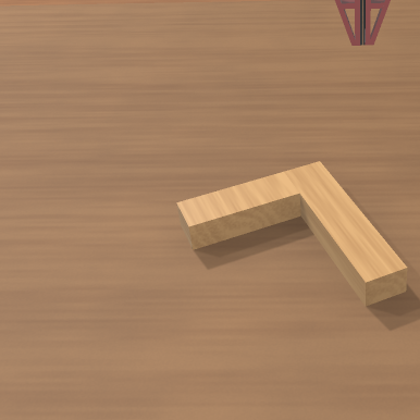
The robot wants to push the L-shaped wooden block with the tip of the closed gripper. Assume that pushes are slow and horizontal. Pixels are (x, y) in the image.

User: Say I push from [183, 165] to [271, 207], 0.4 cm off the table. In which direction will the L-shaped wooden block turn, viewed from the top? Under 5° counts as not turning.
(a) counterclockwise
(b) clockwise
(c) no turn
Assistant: c

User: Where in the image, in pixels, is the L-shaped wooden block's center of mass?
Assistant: [300, 220]
